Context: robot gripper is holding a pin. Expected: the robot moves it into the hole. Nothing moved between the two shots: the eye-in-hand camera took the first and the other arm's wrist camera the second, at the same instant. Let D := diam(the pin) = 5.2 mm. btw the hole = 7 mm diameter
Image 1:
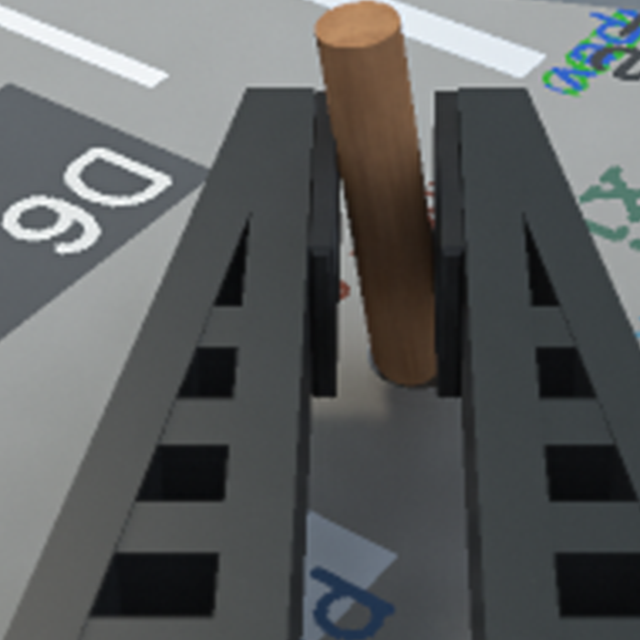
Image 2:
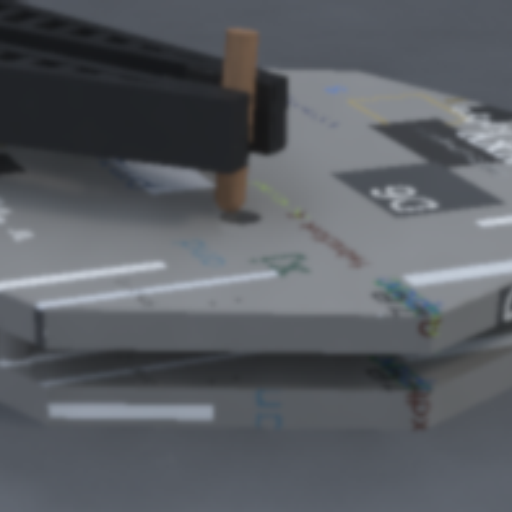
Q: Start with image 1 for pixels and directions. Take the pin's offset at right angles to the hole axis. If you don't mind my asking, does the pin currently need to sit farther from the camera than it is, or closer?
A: farther
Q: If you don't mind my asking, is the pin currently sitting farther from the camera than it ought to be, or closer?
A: closer
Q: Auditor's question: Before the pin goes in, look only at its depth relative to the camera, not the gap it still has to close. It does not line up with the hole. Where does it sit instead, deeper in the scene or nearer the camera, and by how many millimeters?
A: Nearer the camera, 2 mm
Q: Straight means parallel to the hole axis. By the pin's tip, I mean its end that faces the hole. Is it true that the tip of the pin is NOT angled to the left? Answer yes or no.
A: yes
